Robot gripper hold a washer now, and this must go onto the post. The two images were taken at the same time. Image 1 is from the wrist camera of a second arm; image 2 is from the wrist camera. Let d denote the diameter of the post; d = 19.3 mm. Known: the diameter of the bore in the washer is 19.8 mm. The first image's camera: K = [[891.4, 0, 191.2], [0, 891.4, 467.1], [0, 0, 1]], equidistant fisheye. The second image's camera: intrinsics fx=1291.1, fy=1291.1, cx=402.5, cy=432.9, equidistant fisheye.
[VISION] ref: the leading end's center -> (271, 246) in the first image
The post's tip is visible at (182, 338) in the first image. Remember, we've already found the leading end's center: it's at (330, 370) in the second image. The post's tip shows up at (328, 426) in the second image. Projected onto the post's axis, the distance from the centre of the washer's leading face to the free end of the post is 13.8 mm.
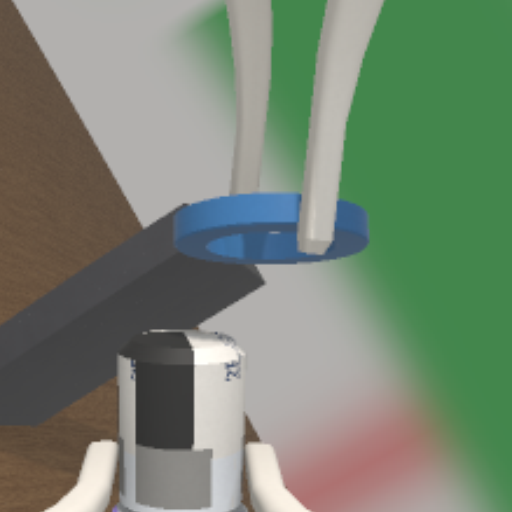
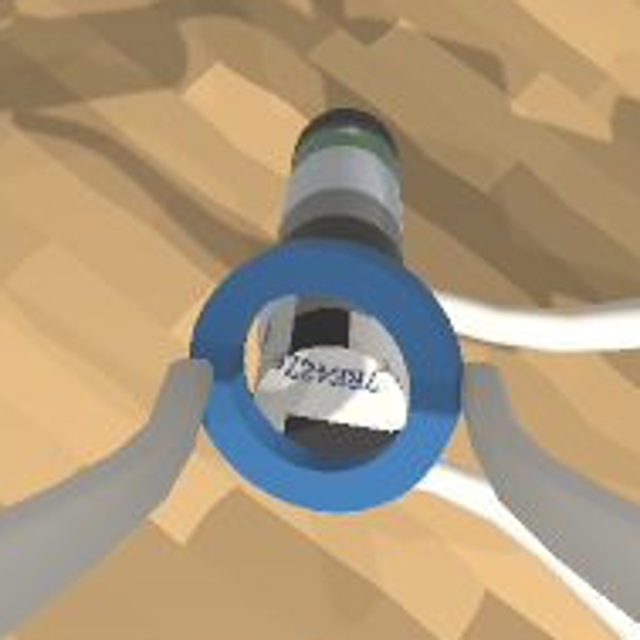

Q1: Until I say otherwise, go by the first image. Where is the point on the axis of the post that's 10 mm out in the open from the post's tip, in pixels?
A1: (183, 272)

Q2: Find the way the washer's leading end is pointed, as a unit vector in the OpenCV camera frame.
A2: [0.01, 1.00, 0.04]

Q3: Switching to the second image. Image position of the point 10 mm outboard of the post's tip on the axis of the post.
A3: (325, 465)

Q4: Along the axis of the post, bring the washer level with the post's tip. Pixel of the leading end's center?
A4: (334, 322)

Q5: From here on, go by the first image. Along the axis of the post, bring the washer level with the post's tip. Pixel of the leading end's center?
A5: (268, 336)

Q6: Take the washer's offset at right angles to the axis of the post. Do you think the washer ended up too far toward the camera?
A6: No

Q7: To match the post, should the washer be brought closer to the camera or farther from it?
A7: Closer

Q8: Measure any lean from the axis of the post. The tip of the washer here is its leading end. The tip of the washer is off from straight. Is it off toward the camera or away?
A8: toward

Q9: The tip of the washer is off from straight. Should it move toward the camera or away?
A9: away

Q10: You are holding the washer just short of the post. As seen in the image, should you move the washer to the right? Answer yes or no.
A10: No

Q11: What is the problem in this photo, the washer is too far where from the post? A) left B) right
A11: B
